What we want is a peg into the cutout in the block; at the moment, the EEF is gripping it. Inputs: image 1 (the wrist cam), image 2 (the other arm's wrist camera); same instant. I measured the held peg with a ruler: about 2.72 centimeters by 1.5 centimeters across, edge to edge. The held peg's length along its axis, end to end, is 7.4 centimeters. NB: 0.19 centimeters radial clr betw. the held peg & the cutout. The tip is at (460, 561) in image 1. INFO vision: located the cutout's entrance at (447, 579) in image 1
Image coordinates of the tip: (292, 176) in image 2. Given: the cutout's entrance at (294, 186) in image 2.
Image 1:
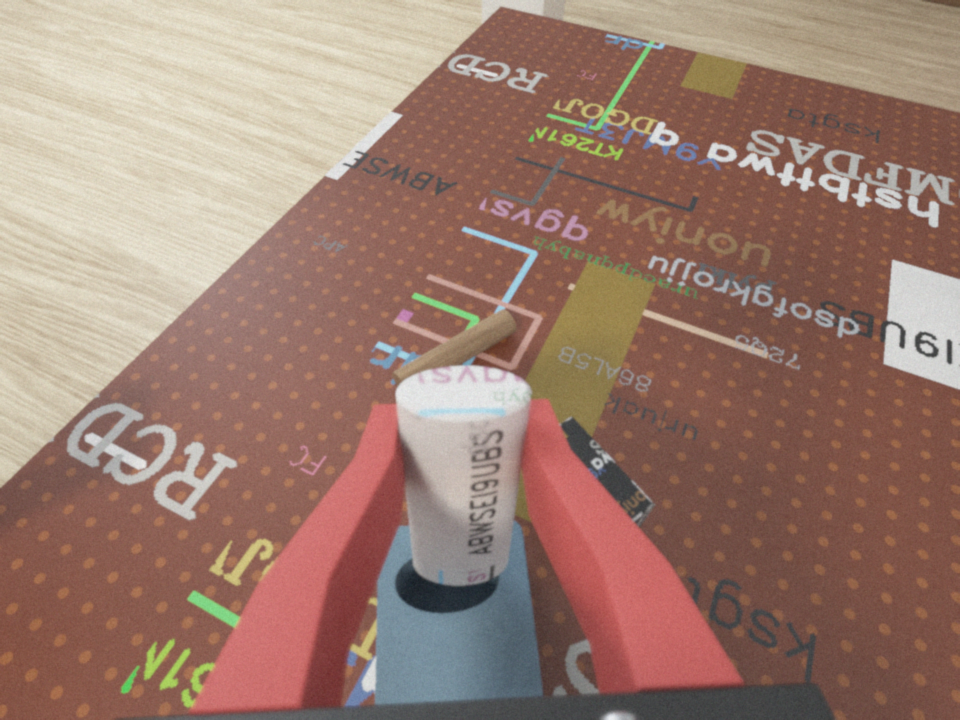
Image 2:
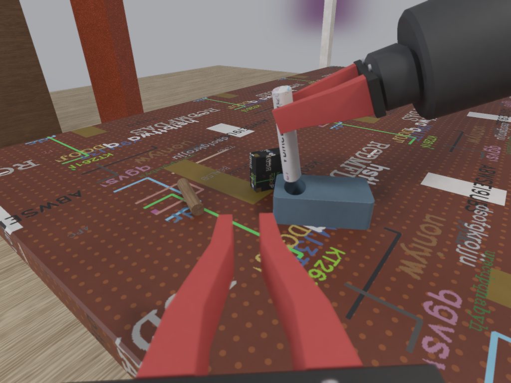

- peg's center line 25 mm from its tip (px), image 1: (461, 516)
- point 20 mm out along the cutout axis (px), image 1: (445, 558)
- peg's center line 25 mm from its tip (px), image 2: (289, 148)
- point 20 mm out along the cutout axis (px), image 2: (296, 165)
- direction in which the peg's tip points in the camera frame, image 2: [0.17, 0.89, 0.43]
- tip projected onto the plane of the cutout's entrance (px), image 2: (292, 183)
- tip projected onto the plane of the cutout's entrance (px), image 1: (460, 569)
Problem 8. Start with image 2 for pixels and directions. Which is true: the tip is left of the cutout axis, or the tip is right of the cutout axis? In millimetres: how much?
2.6 mm left
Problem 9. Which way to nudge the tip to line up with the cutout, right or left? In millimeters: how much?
2.6 mm right
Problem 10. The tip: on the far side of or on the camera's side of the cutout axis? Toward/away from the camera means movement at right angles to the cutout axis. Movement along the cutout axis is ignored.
far side
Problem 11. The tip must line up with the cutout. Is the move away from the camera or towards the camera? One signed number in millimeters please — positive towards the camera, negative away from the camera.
4.2
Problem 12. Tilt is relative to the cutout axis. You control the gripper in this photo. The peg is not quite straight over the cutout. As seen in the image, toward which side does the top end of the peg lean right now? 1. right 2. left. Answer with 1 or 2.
2
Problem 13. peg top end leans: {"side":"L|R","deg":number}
{"side":"L","deg":9}
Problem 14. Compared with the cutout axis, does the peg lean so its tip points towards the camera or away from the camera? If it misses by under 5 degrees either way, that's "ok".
ok
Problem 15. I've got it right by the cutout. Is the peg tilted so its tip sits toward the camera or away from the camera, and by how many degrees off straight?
Tip toward the camera, 2°
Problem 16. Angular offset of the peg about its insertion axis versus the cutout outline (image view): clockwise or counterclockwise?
clockwise
